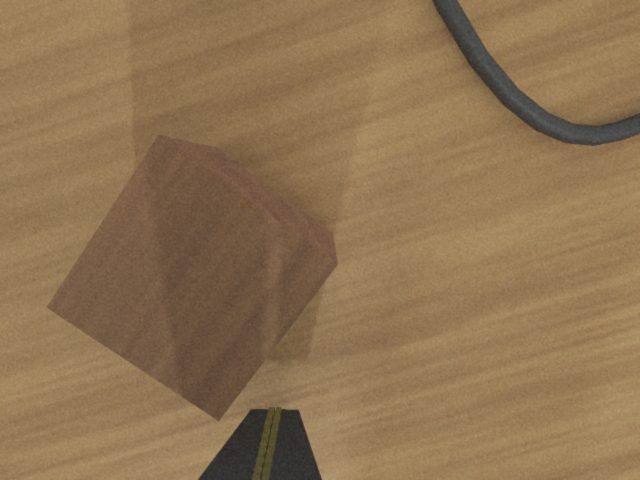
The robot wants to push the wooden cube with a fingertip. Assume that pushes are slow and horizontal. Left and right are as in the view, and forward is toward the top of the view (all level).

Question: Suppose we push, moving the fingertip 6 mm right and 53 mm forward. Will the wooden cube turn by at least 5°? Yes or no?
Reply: Yes

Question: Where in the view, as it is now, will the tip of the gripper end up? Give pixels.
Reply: [296, 236]

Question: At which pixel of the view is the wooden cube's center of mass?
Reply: [217, 263]
